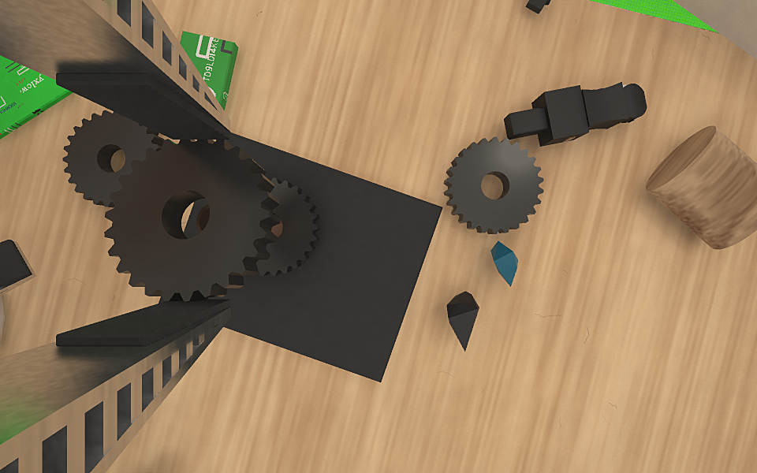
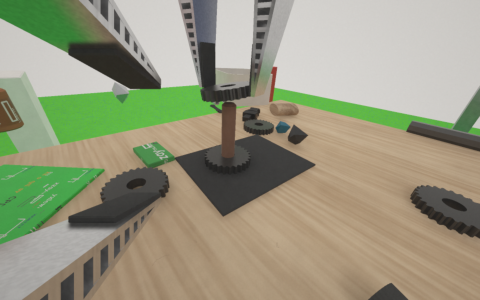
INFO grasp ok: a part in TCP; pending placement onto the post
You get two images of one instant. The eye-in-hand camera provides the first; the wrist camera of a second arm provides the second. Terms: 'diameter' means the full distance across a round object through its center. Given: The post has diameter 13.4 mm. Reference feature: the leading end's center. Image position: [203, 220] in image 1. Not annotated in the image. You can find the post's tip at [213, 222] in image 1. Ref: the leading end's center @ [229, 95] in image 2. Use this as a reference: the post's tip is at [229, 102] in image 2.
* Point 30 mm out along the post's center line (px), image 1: [150, 216]
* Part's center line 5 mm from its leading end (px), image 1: [193, 217]
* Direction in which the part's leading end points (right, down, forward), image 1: [0.07, 0.16, 0.98]
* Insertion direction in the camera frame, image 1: [0.00, 0.00, 1.00]
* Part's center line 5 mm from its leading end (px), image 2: [228, 89]
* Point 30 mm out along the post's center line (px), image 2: [230, 66]
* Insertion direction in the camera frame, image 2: [-0.05, 0.88, 0.48]
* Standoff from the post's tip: 6 mm
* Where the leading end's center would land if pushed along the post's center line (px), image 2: [229, 102]
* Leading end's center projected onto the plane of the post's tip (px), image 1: [213, 221]

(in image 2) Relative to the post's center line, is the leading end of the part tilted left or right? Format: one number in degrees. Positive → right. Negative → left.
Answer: 10

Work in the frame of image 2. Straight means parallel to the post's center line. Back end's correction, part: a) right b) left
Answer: a

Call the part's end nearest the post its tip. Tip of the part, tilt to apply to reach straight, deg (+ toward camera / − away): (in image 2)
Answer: -2°

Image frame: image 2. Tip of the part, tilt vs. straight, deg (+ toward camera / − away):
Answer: 2°
